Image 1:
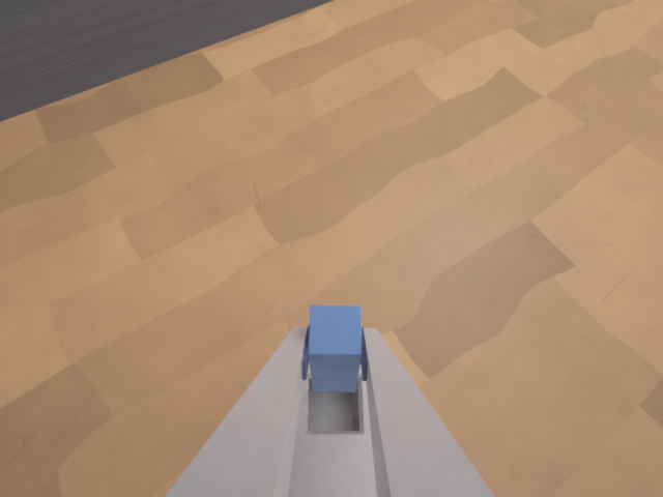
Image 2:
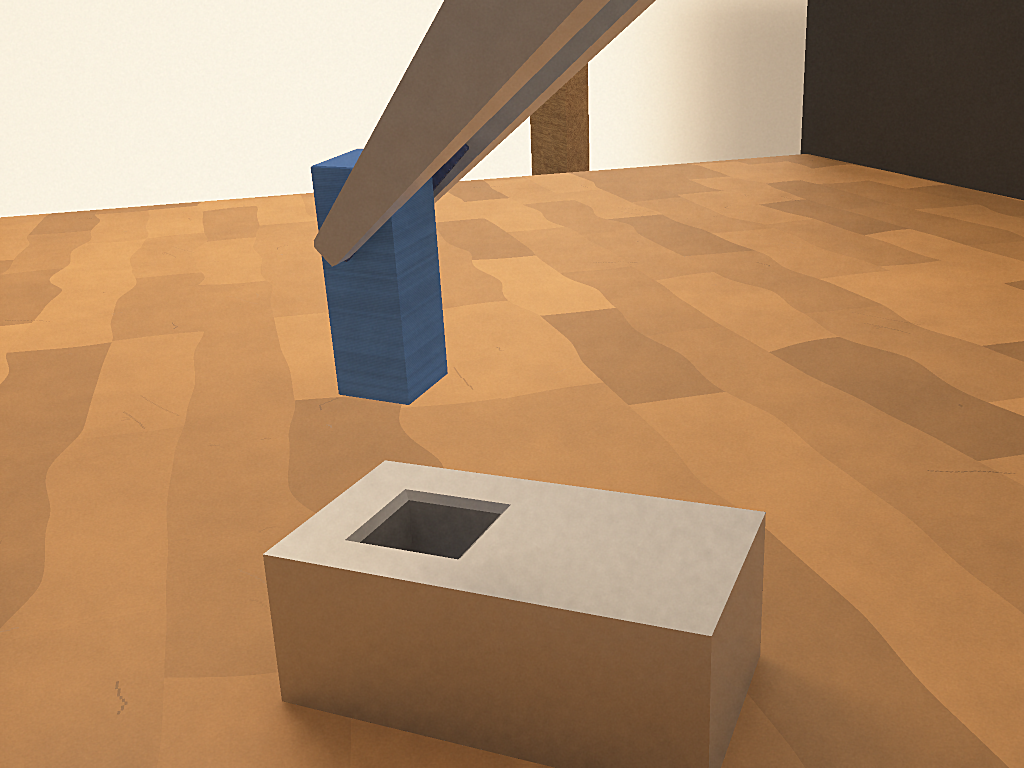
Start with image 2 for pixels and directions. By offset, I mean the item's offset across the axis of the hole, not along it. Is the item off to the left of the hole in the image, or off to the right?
It's off to the left.
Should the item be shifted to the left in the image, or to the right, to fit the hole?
It should be shifted to the right.
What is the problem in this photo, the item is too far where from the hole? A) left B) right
A
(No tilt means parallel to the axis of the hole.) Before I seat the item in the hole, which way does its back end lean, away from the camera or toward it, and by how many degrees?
Toward the camera, by 4 degrees.
